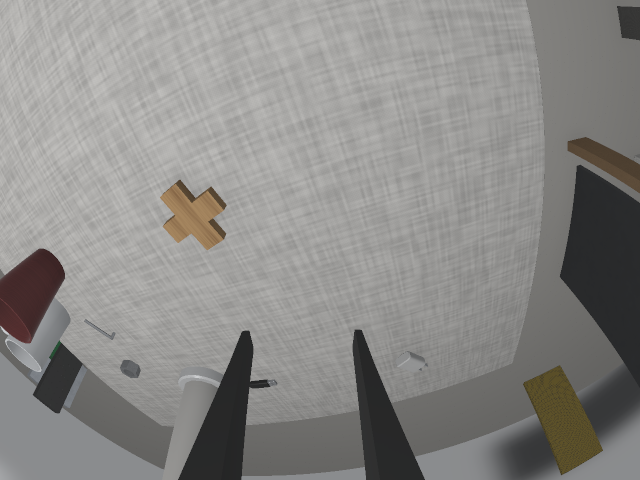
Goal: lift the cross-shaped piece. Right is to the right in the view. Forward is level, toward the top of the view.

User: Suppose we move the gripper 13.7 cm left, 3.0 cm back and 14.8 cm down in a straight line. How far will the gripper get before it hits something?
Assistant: All the way
